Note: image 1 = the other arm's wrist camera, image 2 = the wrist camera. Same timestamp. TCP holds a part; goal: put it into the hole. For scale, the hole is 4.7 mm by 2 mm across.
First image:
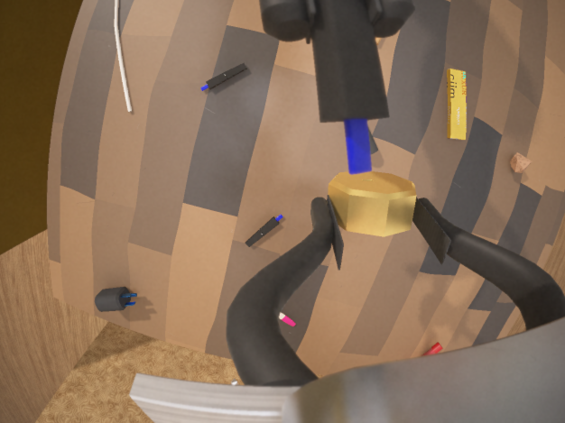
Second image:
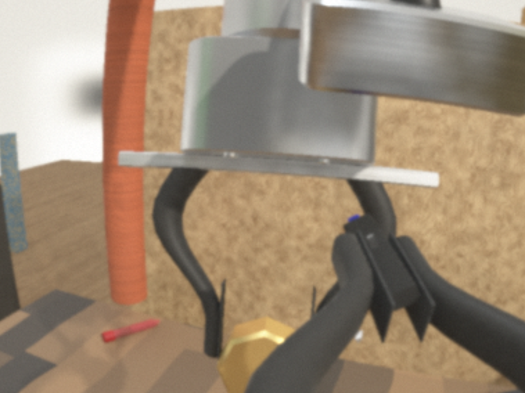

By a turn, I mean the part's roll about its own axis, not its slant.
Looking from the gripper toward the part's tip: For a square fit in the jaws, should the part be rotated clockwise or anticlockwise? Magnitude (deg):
Clockwise, 29.3 degrees
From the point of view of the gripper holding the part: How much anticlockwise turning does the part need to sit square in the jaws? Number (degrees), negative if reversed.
-29.3
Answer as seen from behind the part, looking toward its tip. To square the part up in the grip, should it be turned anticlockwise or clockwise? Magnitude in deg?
Clockwise, 29.3 degrees
